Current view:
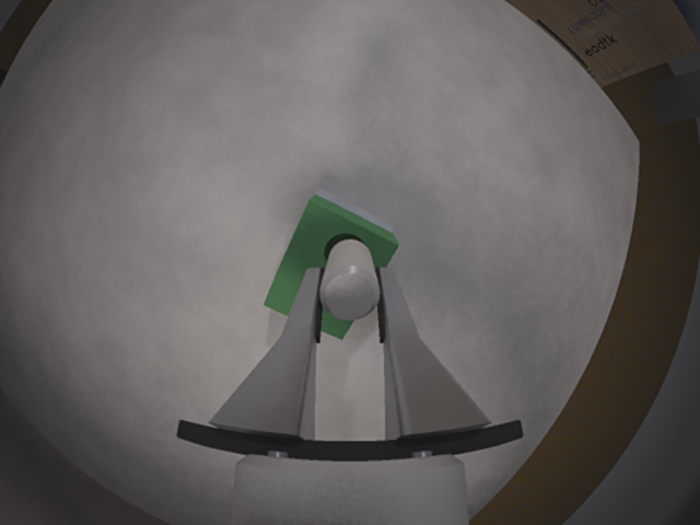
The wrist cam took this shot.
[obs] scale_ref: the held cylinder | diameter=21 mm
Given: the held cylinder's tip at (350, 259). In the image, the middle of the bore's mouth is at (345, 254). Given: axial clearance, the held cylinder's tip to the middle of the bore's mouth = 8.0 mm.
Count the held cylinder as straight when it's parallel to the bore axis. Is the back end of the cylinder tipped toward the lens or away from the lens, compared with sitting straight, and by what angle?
Toward the lens, 2°
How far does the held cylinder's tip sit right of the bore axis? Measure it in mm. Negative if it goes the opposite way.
+2.4
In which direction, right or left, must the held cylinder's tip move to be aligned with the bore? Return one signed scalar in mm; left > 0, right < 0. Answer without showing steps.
+2.4
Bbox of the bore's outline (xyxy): [323, 233, 367, 274]
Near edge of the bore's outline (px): (346, 233)
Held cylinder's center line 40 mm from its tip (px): (349, 291)
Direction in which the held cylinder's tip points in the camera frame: [0.00, -0.30, 0.95]
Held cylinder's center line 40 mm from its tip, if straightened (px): (350, 295)
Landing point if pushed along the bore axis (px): (350, 254)
